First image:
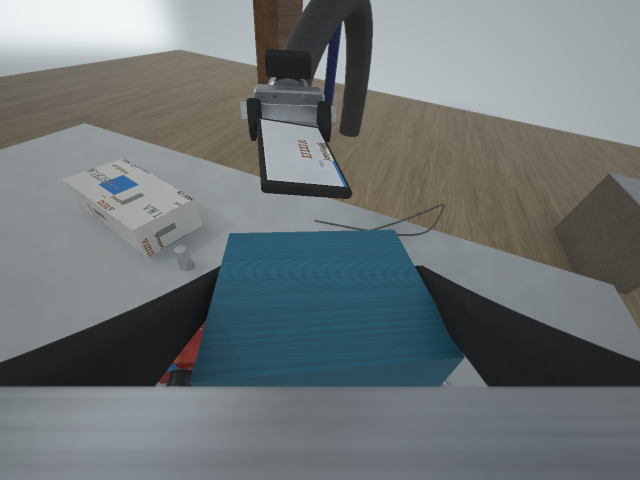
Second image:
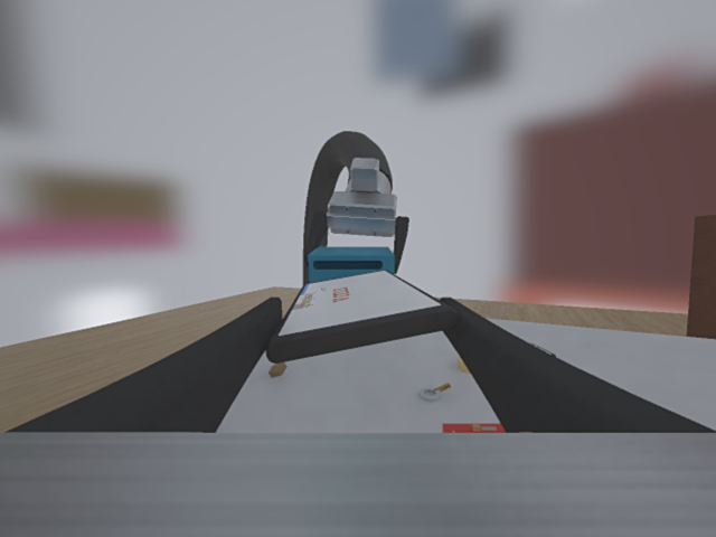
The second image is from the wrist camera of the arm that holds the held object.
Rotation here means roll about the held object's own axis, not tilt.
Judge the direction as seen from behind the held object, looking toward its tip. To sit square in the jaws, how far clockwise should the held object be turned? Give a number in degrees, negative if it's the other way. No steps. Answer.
+9

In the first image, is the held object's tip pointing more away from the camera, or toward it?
Toward

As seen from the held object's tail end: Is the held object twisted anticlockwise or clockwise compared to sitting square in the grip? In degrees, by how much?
Anticlockwise, 9 degrees
